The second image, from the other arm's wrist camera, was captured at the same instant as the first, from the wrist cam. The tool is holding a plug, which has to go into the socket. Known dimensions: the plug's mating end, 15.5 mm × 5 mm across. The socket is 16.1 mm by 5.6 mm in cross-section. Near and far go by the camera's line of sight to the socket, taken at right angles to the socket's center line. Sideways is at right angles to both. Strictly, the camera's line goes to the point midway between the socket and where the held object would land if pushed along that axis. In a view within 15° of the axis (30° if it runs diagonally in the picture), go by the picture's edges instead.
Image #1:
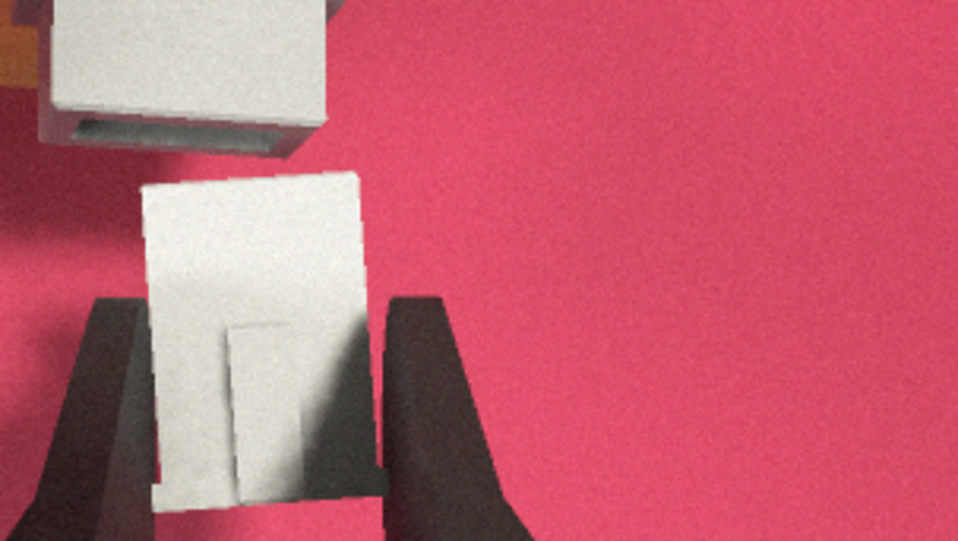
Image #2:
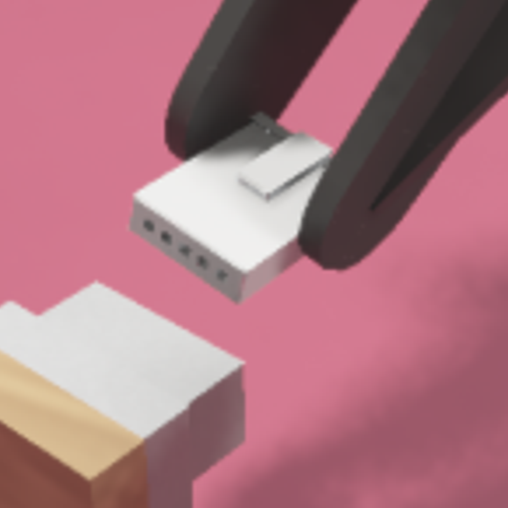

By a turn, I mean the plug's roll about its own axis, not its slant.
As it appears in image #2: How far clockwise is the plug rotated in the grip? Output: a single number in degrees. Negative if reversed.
-1
